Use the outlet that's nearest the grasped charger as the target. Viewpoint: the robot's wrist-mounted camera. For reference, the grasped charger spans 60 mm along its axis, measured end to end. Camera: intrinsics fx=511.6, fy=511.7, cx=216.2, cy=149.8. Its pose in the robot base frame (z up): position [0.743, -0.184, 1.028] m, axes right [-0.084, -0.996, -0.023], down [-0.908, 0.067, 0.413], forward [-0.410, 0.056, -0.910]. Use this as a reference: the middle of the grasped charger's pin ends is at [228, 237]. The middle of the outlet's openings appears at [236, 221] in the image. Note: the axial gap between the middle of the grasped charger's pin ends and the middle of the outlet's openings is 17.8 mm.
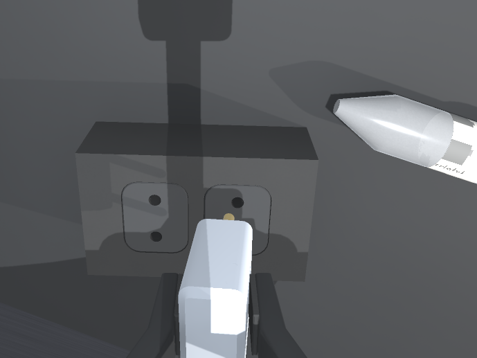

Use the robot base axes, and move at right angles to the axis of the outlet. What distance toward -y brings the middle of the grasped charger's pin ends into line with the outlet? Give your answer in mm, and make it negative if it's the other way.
3.2

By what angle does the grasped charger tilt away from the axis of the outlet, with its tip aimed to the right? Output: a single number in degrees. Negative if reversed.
5

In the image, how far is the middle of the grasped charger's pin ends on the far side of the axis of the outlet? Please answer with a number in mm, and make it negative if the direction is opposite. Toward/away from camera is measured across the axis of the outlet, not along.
-3.5

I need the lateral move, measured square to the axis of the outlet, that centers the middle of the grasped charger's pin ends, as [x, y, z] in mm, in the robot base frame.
[-3.7, -3.2, 0.0]

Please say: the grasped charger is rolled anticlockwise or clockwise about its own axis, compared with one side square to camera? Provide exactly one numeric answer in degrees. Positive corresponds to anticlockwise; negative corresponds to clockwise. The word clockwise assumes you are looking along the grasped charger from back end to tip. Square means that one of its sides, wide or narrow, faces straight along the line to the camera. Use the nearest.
7

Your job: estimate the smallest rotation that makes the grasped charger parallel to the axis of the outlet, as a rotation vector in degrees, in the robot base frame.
[5, -1, 0]

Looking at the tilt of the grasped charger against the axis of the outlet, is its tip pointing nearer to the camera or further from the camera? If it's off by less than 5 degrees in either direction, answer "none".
none

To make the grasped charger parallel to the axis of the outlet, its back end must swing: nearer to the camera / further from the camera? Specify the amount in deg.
Further, 1 degree

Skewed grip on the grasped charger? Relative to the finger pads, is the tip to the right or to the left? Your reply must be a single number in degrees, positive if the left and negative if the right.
-6

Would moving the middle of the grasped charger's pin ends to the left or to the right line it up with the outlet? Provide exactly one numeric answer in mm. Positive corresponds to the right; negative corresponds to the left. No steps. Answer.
3.5

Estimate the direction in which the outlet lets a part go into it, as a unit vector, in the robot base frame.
[0.00, 0.00, -1.00]
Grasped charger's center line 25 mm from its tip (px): [222, 275]
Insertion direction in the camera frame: [0.02, -0.41, 0.91]
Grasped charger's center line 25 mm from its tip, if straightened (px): [228, 276]
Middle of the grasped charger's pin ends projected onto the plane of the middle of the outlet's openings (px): [228, 214]
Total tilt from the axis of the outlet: 5 degrees
